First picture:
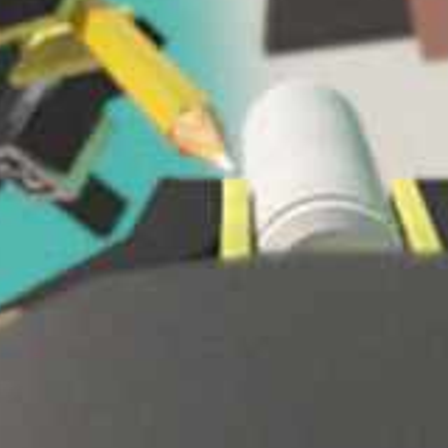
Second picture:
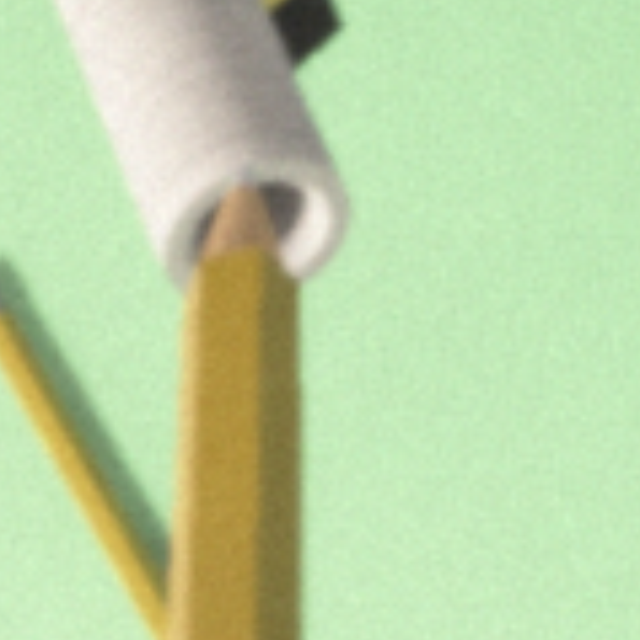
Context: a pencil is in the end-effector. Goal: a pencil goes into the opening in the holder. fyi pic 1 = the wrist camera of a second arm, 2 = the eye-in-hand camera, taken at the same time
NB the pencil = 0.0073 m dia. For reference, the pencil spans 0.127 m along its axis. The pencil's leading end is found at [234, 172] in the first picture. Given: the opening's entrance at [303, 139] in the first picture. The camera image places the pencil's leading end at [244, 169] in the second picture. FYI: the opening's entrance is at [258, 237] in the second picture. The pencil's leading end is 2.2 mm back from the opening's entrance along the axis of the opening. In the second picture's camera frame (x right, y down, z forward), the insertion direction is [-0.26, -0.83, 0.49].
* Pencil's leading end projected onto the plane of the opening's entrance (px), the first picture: [234, 178]
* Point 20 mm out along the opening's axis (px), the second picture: [352, 459]
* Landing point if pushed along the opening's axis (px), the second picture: [234, 146]
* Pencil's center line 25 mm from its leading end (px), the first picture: [166, 98]
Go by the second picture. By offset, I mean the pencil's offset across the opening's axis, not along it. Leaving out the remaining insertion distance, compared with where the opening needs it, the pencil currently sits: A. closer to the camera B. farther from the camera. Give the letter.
A
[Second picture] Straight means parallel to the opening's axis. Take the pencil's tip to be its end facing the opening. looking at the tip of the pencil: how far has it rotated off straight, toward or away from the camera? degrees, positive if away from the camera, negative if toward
+16°
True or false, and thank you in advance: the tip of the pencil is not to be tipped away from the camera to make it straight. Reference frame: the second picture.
True
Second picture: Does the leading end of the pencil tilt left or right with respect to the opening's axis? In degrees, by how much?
13° right
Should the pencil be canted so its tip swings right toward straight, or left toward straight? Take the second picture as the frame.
Left
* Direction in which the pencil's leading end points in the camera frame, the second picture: [0.05, -0.75, 0.66]
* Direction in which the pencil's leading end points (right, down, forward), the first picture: [0.36, 0.43, -0.83]
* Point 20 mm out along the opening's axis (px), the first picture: [295, 93]
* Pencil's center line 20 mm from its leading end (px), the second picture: [240, 363]
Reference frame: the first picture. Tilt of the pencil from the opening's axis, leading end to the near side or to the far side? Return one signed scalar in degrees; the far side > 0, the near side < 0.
8
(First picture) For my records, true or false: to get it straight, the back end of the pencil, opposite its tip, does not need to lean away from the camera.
False
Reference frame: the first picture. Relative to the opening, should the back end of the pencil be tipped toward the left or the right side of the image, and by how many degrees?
Toward the right side, 19 degrees
